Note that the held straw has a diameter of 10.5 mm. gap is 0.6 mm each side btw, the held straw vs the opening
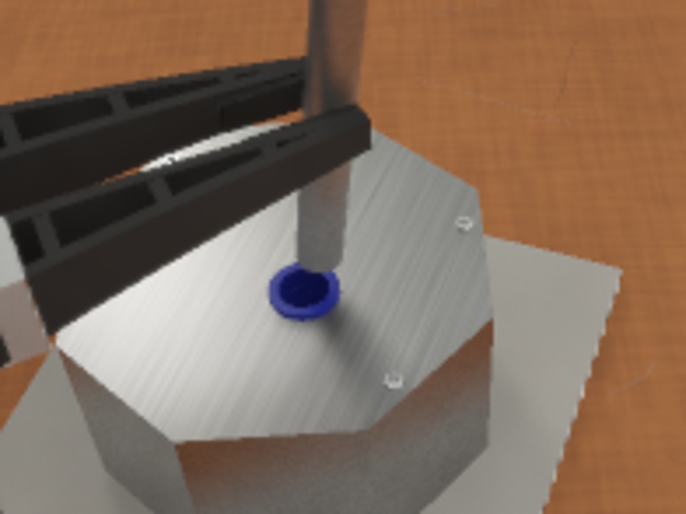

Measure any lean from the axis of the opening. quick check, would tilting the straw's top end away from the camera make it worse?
no
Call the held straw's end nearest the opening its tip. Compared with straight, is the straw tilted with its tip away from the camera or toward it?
It's tilted with its tip away from the camera.
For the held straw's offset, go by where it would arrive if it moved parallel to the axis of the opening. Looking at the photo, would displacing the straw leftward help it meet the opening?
Yes
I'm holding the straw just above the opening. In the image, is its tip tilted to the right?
No
